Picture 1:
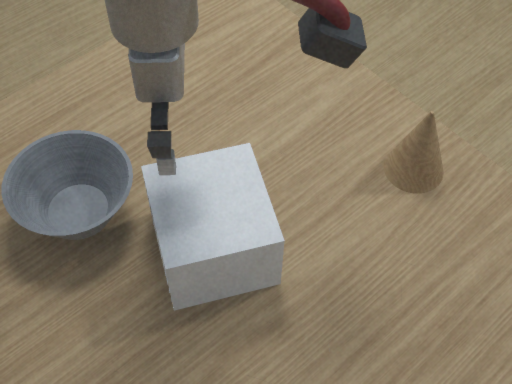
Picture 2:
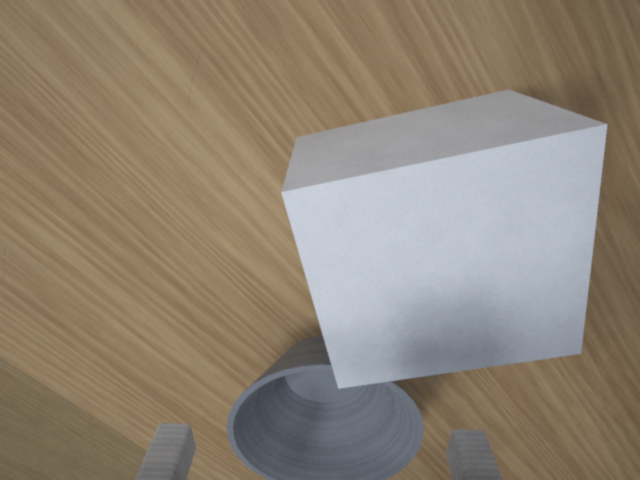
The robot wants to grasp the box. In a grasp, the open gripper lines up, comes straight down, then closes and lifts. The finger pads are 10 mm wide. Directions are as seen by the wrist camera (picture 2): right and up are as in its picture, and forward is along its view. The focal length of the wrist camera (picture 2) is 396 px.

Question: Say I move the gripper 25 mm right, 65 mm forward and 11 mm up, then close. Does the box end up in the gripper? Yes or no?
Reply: No

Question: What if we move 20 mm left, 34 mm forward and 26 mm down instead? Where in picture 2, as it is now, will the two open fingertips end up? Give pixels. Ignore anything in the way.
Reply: (170, 459) and (367, 464)
